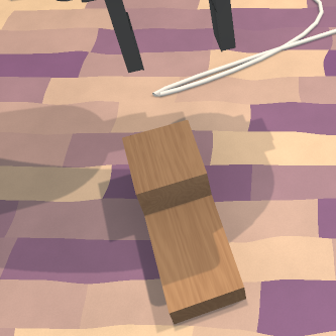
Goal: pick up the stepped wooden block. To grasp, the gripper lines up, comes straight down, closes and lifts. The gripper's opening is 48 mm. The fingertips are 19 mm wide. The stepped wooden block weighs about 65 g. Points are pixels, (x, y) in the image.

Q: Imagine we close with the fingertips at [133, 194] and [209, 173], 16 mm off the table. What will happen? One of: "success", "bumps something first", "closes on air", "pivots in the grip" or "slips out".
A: success
